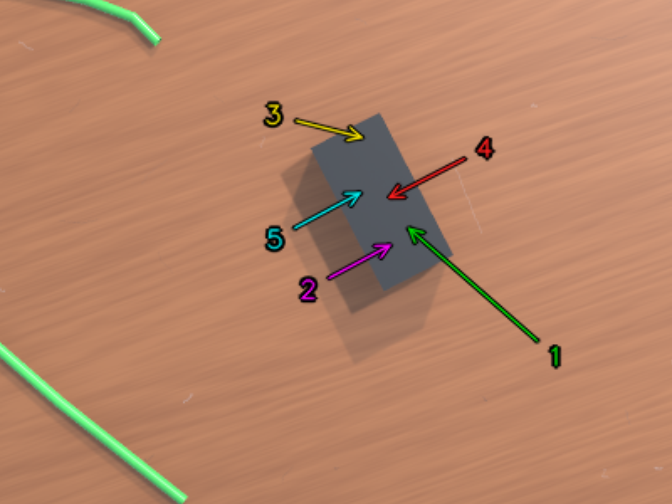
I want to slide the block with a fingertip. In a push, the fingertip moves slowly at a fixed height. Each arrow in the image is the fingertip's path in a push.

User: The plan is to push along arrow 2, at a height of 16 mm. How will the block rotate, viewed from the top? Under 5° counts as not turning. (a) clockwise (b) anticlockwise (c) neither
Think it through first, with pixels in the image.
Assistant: The push goes from (328, 278) to (389, 245).
In the image, it goes mostly right.
The center of mass is at (381, 201).
The push's line passes below the center of mass.
Pushing right, below the center of mass, turns it counterclockwise.
Answer: b
